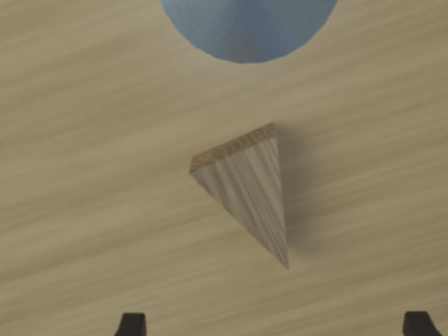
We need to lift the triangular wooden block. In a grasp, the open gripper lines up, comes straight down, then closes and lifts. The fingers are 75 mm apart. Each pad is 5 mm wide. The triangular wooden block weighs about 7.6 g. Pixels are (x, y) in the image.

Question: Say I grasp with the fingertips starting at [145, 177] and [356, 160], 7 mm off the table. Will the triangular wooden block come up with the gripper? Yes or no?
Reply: Yes
